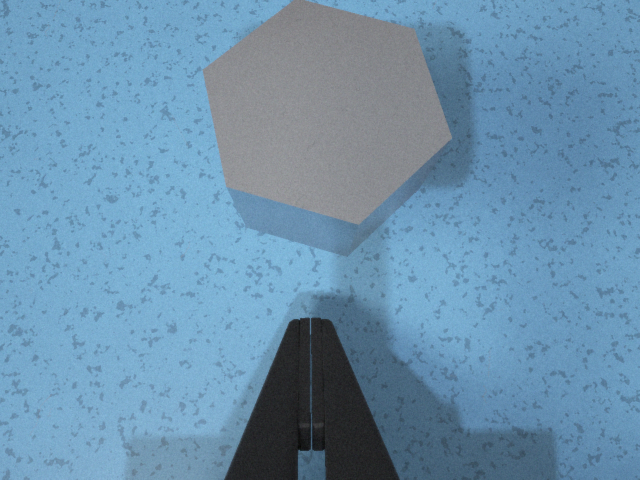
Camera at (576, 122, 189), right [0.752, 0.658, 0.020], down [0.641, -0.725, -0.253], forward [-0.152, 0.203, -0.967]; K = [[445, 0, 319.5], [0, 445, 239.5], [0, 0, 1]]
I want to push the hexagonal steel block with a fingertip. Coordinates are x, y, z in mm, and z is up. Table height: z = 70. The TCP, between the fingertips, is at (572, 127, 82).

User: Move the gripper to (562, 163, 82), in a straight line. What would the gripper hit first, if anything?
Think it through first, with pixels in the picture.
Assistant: Path of the gripper's tip: (310, 329) to (373, 192)
Height above the table: 12 mm to 12 mm
After 20 mm, a finger hits the hexagonal steel block at (351, 242).
Answer: The hexagonal steel block

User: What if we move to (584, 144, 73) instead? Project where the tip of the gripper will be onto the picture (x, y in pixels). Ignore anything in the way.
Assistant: (387, 309)
